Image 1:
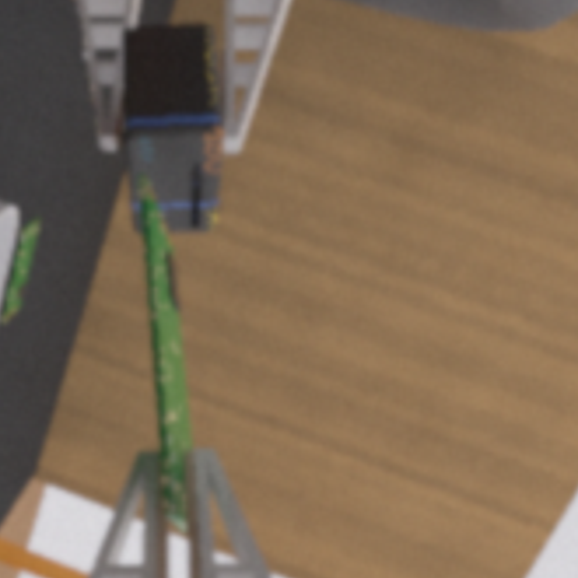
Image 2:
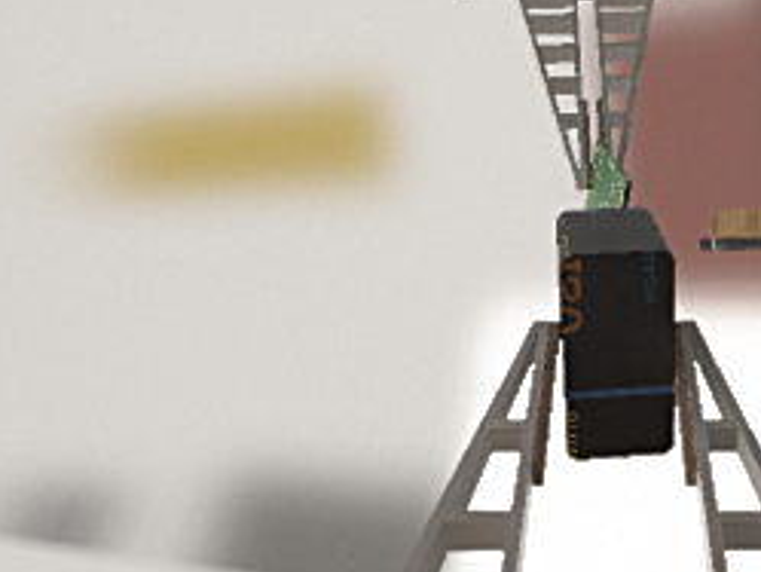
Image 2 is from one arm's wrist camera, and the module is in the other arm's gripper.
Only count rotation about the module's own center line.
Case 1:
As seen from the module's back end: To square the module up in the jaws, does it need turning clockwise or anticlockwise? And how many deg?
11° clockwise
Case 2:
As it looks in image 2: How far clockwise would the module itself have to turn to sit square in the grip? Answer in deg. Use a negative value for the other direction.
-11
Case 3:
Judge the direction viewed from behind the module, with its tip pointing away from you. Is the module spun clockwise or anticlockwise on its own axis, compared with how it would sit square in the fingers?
anticlockwise
